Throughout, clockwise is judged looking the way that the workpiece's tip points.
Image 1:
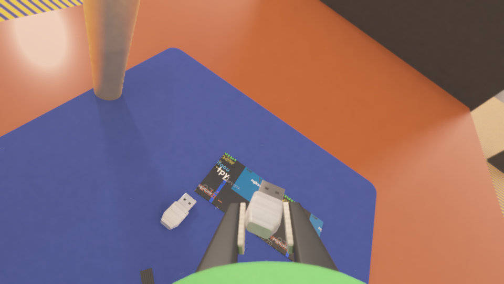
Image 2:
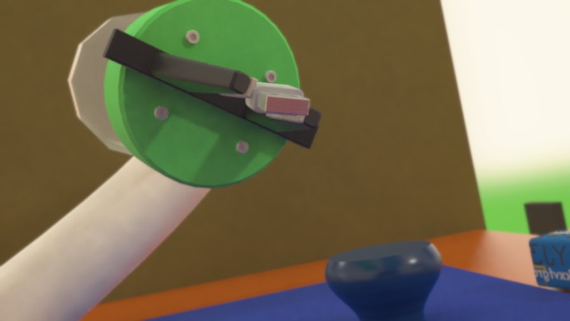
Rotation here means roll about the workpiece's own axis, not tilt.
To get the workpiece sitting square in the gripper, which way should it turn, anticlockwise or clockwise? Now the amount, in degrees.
anticlockwise, 20 degrees
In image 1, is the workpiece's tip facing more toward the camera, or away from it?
away
